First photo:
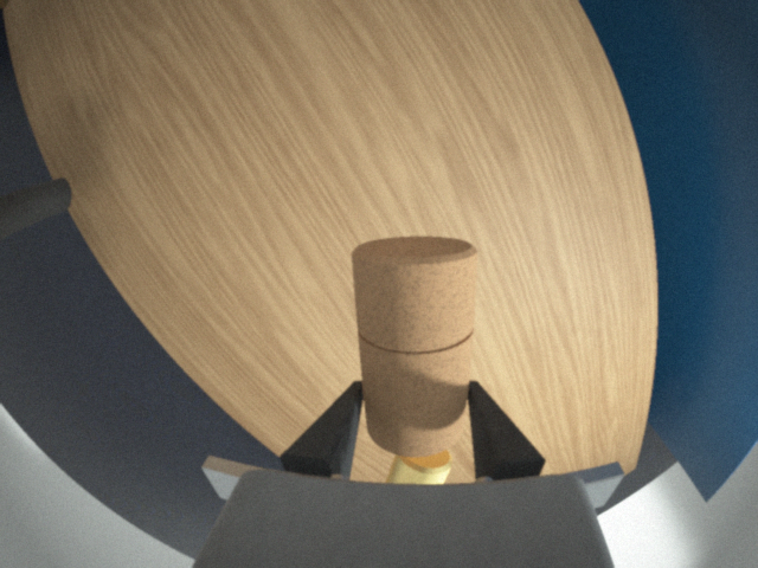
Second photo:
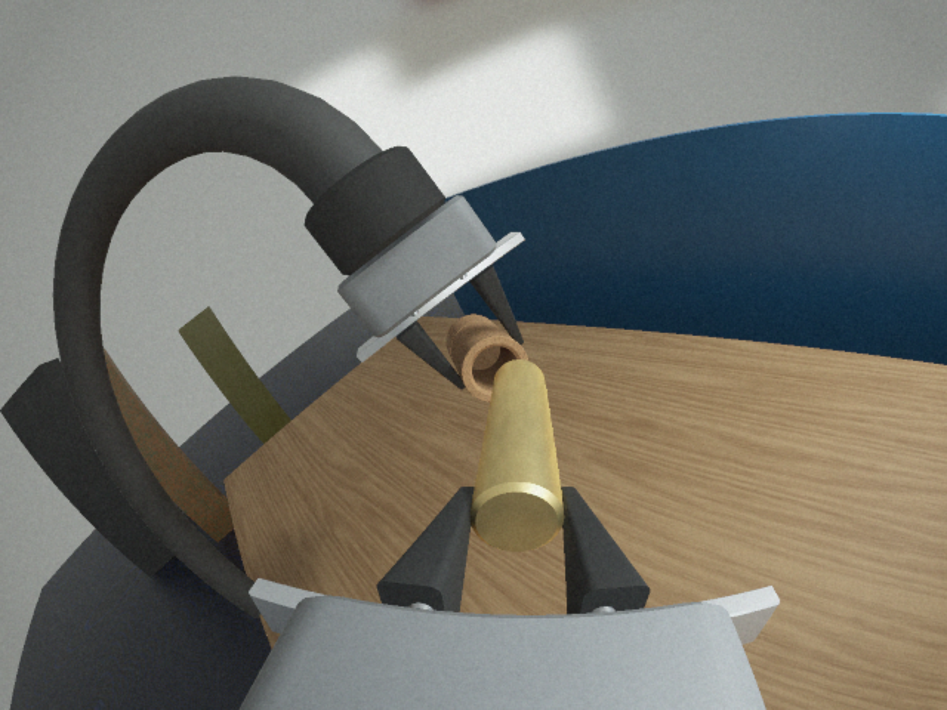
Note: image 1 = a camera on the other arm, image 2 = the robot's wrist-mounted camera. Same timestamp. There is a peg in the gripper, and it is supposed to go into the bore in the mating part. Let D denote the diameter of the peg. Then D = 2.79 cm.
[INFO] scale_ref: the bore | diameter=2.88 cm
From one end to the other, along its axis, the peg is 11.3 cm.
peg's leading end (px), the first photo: (426, 451)
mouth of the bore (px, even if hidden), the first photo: (415, 422)
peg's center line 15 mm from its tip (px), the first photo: (417, 473)
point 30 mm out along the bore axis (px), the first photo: (414, 466)
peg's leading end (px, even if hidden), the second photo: (519, 382)
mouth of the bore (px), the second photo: (496, 370)
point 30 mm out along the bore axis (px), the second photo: (510, 387)
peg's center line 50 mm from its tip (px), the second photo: (518, 425)
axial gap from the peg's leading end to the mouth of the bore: 23.8 mm
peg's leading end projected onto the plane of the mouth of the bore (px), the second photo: (507, 369)
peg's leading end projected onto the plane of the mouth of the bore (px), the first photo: (428, 416)

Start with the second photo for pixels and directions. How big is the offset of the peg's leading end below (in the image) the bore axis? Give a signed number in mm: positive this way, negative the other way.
0.0

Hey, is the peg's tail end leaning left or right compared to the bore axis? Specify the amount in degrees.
left, 17.3°

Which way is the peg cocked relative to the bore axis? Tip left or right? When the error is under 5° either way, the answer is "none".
right

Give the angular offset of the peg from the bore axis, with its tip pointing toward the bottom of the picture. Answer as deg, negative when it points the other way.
-1.6

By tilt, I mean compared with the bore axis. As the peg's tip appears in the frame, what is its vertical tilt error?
Tip tilted up
